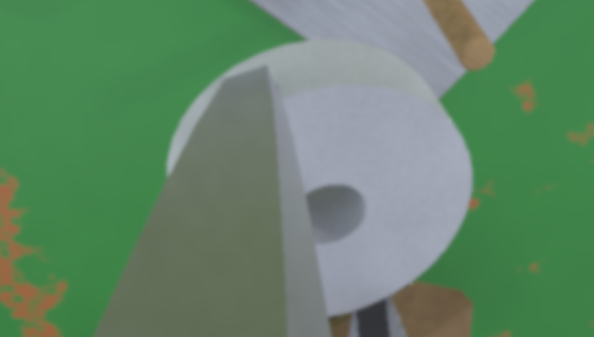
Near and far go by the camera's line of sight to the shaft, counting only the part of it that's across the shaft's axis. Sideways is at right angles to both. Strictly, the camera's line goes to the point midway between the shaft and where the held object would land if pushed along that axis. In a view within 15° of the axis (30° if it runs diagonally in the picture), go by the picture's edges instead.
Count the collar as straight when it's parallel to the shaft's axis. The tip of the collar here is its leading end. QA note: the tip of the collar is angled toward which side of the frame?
Left
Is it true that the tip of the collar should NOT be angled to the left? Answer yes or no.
yes
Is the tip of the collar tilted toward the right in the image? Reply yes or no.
no
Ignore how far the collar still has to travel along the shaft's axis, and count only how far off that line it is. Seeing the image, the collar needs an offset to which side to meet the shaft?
The right
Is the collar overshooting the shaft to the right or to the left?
left
